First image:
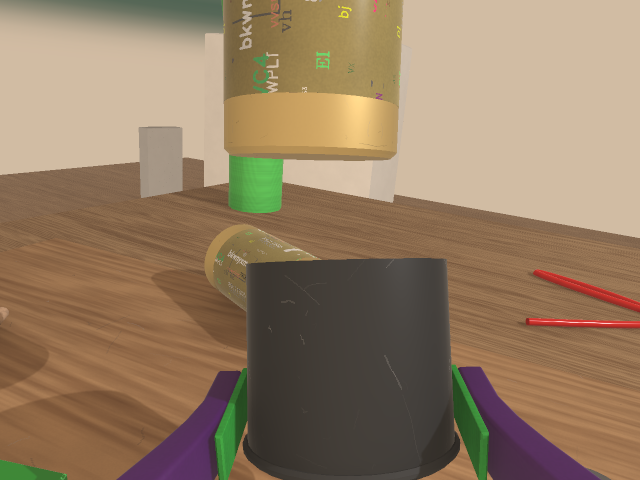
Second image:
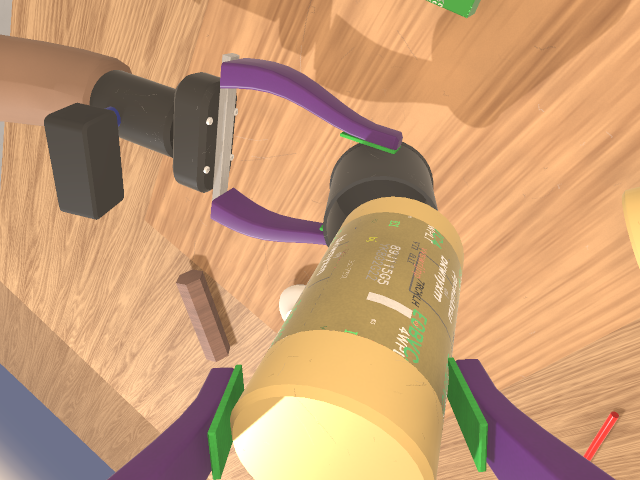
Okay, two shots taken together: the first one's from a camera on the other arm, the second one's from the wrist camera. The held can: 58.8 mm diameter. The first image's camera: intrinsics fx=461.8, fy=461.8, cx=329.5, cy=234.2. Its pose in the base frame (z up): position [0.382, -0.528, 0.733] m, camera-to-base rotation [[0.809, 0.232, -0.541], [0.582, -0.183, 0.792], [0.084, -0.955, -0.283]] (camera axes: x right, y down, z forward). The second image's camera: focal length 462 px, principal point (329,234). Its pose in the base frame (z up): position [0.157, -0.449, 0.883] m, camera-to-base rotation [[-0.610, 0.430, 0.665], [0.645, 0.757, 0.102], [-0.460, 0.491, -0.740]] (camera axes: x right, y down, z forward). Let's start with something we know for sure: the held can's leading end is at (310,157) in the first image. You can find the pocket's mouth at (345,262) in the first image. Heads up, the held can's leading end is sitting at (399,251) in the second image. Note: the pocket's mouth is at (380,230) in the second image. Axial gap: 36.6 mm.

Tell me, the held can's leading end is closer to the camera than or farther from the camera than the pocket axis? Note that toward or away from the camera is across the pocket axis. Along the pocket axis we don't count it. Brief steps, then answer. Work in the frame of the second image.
The second image: leading end at (399,251), pocket at (380,230)
The first image: leading end at (310,157), pocket at (345,262)
Let g be the gap along the axis, d the offset away from the second image's camera, and s the offset to the right in the second image
s ≈ 8.7 mm
In the second image it looks 10.1 mm out along the axis: 0.5 g + 0.87 d - 0.03 s = 10.1
In the first image it looks 36.4 mm out along the axis: 1.0 g - 0.01 d - 0.02 s = 36.4
Solving: g = 36.5 mm, d = -9.1 mm
Answer: closer
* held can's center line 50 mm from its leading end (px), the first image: (313,5)
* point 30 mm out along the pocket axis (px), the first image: (343,171)
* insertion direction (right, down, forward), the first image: [0.02, 1.00, -0.08]
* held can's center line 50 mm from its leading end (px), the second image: (374,321)
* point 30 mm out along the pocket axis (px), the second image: (380,260)
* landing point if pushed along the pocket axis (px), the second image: (396,215)
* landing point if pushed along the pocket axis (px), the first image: (313,263)

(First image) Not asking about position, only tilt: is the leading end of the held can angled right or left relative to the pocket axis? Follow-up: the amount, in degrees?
left, 3 deg

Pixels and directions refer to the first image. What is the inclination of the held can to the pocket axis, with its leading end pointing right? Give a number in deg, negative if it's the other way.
-3
